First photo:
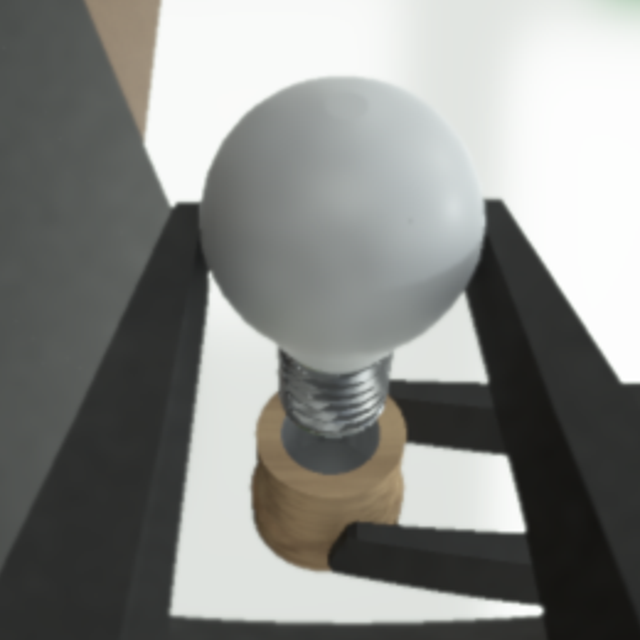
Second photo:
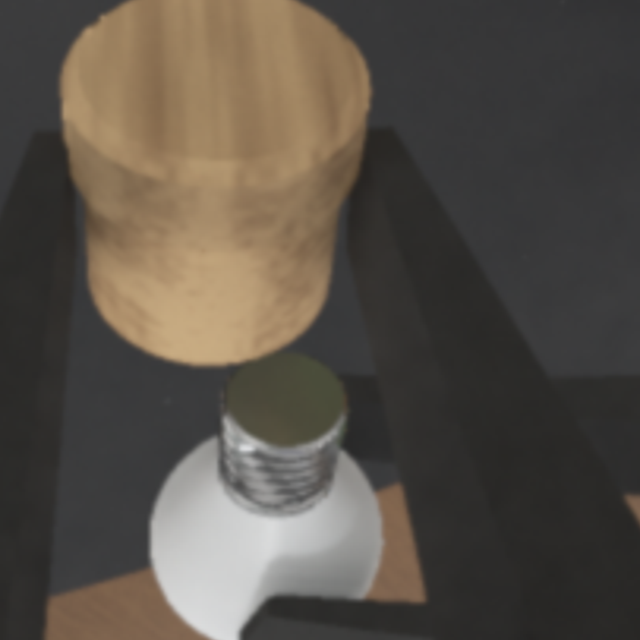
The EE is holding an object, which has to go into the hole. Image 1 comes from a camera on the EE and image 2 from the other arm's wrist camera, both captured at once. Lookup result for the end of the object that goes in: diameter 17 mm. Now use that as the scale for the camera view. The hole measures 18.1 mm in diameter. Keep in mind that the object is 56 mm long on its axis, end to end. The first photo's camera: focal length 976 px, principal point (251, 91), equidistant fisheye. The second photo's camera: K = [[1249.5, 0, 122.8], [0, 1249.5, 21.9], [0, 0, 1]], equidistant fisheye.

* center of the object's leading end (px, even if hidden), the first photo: (332, 394)
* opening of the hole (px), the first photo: (330, 432)
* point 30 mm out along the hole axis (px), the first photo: (336, 329)
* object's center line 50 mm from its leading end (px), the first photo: (344, 144)
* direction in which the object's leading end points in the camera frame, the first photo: [0.03, 0.80, 0.60]
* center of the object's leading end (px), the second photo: (285, 398)
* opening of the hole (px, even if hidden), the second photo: (209, 268)
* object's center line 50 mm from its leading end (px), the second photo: (261, 572)
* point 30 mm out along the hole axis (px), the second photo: (202, 416)
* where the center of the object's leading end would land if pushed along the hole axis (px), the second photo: (302, 261)
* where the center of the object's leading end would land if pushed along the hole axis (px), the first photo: (327, 483)

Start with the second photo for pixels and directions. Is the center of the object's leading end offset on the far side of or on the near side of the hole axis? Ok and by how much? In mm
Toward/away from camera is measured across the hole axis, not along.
far side, 2.1 mm

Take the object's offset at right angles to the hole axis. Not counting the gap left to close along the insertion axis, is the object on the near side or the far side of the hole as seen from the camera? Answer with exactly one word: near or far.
far

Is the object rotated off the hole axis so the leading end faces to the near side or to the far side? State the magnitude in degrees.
0°
